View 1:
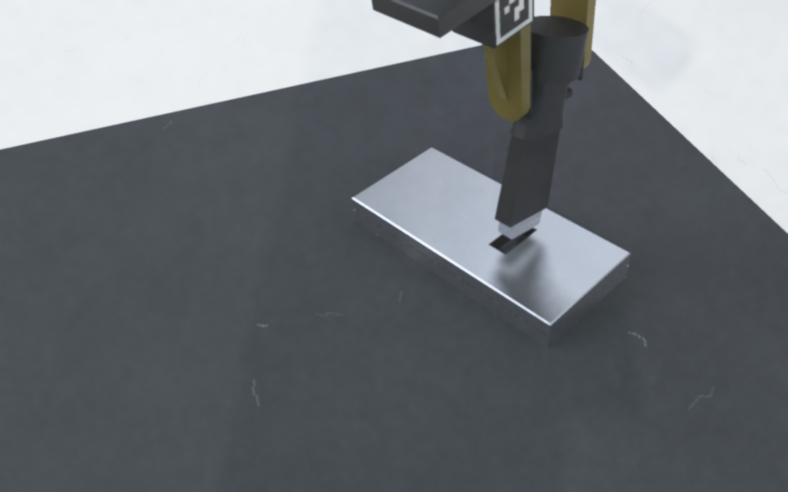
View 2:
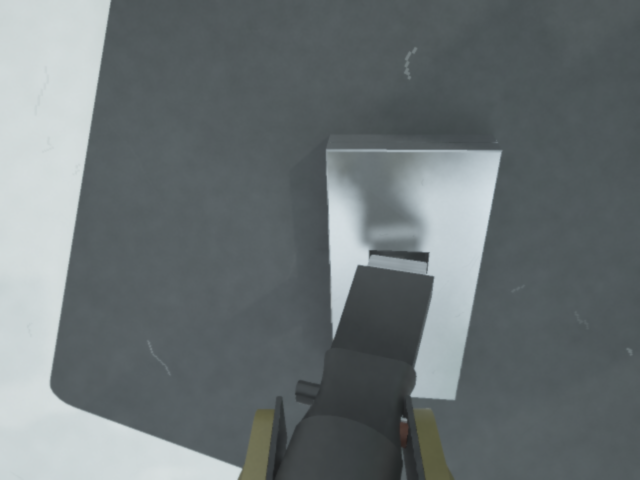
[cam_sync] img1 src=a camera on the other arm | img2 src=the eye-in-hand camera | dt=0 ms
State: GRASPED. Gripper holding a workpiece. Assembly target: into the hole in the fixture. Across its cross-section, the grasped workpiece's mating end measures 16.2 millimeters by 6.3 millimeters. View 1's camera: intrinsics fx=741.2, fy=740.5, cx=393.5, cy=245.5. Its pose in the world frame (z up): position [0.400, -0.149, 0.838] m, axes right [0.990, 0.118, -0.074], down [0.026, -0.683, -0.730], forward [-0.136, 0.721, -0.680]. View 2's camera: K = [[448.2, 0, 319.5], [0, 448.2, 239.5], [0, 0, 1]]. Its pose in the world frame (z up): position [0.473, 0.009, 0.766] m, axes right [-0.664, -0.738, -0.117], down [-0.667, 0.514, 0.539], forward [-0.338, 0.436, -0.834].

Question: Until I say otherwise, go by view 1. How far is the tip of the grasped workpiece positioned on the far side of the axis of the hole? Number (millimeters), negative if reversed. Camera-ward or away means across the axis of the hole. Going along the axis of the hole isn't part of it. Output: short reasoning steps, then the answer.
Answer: View 1: tip at (518, 228), hole at (513, 237)
View 2: tip at (398, 266), hole at (398, 262)
Let g be the gap along the axis, d the offset away from view 1's camera, and s the offset to the right in view 1
s ≈ 1.9 mm
In view 1 it looks 3.3 mm out along the axis: 0.74 g + 0.67 d = 3.3
In view 2 it looks -0.1 mm across the axis (right is positive): -0.84 d - 0.54 s = -0.1
Solving: g = 5.5 mm, d = -1.1 mm
=> -1.1

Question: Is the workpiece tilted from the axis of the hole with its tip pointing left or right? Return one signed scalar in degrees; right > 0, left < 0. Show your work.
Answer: Tip at (518, 228)
50 mm back along its center line: (542, 99)
If it were straight, that would be at (525, 110)
The difference has a component of 16.7 px right
At about 3.18 px/mm, that's 16.7 / 3.18 = 5.3 mm
Its back end leans asin(5.3 / 50) = 6° that way, so its tip points left
=> -6

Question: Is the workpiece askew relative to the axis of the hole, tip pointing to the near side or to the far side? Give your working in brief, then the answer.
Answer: Tip at (518, 228)
50 mm back along its center line: (542, 99)
If it were straight, that would be at (525, 110)
The difference has a component of 13.5 px to the far side
At about 1.71 px/mm, that's 13.5 / 1.71 = 7.9 mm
Its back end leans asin(7.9 / 50) = 9° that way, so its tip points to the near side
=> Near side

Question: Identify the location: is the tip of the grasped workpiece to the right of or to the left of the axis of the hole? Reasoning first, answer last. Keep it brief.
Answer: Tip at (518, 228), hole at (513, 237)
Gap along the axis ≈ 5.5 mm
Pushed straight in, it lands at (518, 239)
Its miss has a component of 5.3 px right
Scale that way ≈ 2.76 px/mm
Offset = 5.3 / 2.76 = 1.9 mm
=> Right

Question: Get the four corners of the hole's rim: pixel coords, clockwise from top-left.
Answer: (489, 244), (520, 221), (535, 229), (505, 253)

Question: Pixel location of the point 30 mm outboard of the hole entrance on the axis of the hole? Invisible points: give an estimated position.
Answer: (516, 172)

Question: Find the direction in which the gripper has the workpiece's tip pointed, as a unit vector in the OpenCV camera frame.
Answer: [-0.05, 0.82, 0.57]

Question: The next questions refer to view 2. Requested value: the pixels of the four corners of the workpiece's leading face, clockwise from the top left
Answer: (372, 254), (425, 262), (424, 279), (372, 270)

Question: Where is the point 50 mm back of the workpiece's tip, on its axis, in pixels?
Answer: (358, 408)

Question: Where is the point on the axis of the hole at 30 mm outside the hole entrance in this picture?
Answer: (401, 331)

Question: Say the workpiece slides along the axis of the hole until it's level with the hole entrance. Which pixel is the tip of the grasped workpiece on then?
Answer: (397, 256)
